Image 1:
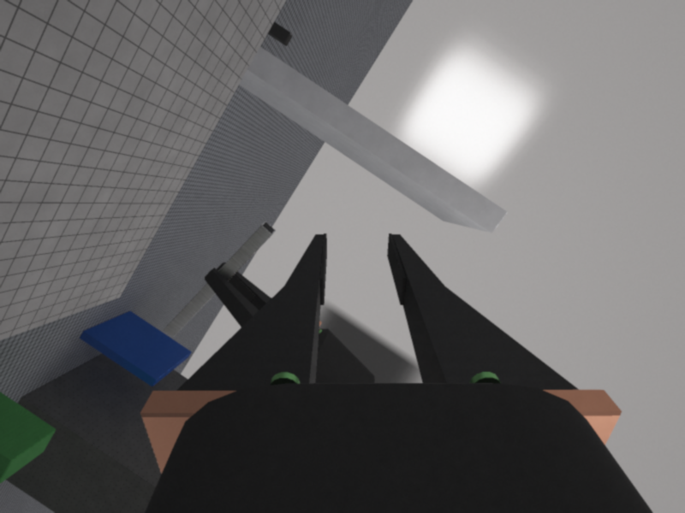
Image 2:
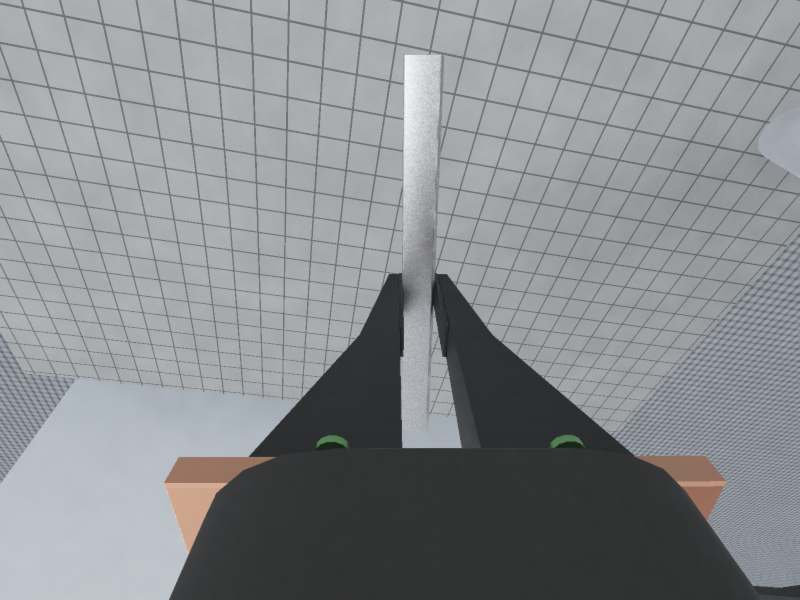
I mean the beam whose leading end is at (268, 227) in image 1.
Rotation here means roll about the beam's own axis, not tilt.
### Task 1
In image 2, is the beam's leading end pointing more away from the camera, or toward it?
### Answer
away
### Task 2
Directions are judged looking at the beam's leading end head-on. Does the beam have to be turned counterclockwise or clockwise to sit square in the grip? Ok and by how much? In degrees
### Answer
clockwise, 9°
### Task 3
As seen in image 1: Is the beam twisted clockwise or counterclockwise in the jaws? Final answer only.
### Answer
counterclockwise
